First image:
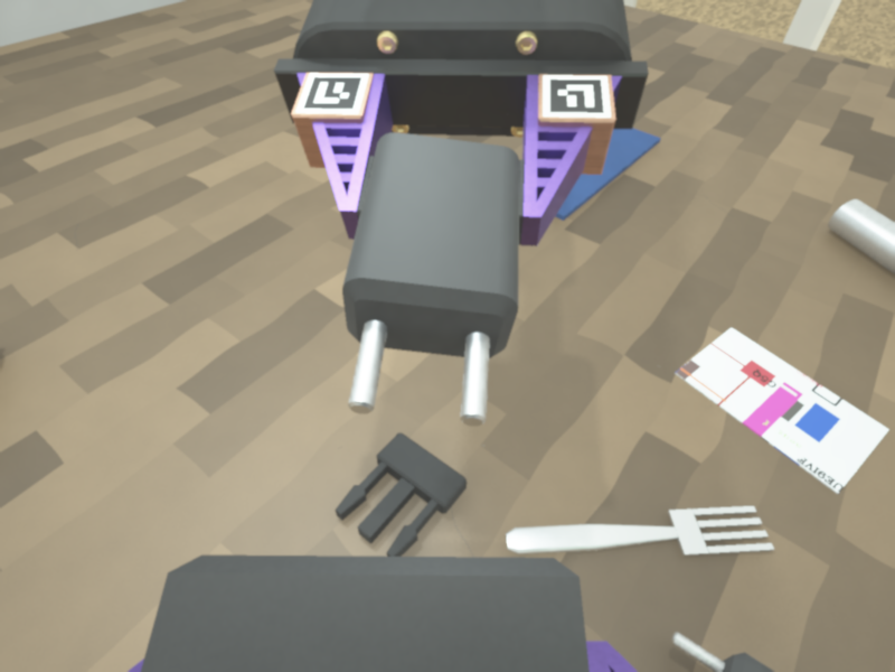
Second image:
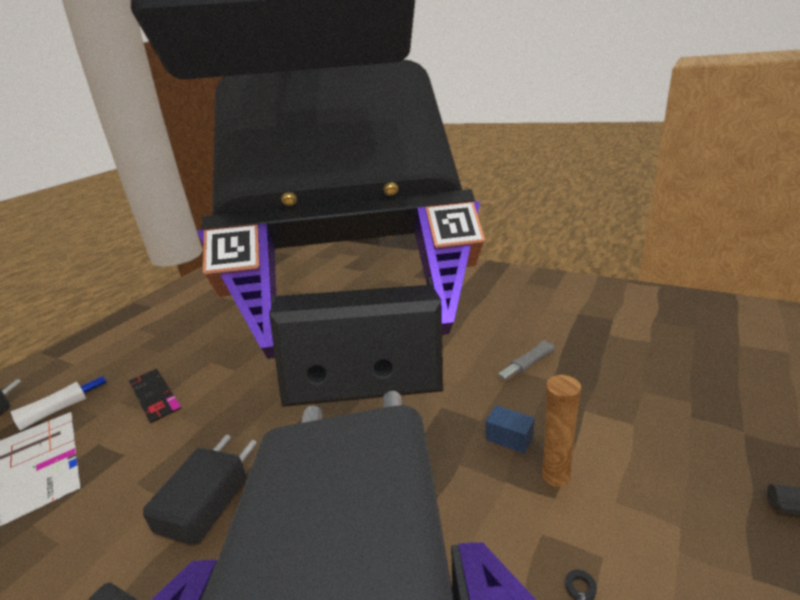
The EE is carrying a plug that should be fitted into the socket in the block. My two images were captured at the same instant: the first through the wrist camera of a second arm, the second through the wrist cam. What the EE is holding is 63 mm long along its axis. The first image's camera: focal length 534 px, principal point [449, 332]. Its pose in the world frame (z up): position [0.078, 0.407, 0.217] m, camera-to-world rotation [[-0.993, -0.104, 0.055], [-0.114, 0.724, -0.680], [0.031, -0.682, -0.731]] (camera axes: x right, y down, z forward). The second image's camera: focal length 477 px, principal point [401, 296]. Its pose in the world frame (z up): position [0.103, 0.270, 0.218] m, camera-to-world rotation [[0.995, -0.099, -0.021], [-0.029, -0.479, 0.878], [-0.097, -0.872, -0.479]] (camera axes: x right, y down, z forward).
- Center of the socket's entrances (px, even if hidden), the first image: [415, 576]
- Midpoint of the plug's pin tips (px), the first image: [416, 415]
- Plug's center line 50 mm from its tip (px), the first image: [442, 208]
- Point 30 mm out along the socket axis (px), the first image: [423, 393]
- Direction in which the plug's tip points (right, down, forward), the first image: [-0.08, 0.83, -0.56]
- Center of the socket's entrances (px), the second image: [350, 371]
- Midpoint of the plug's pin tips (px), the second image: [352, 405]
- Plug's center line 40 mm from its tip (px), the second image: [341, 543]
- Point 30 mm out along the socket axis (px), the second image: [351, 430]
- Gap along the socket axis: 24.3 mm
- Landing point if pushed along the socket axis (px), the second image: [351, 361]
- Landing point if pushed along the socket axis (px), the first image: [408, 573]
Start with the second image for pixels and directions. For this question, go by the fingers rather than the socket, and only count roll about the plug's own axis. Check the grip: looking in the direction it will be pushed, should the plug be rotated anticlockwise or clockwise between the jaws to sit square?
It should be rotated clockwise between the jaws.
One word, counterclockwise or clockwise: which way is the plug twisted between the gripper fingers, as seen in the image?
counterclockwise
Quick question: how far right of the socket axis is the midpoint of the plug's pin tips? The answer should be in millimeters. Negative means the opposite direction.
0.4
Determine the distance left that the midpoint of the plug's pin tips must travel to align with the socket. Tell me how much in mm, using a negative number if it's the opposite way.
0.4
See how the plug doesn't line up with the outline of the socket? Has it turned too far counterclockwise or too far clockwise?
counterclockwise
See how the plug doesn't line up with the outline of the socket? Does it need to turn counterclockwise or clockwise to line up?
clockwise
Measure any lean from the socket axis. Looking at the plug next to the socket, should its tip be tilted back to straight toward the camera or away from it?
Its tip should be tilted back away from the camera.
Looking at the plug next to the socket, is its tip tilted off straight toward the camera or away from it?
Its tip is tilted off toward the camera.
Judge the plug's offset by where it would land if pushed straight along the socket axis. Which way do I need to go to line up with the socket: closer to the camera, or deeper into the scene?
Deeper into the scene.
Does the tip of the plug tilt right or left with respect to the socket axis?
Right
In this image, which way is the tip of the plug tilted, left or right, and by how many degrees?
Right, 3 degrees
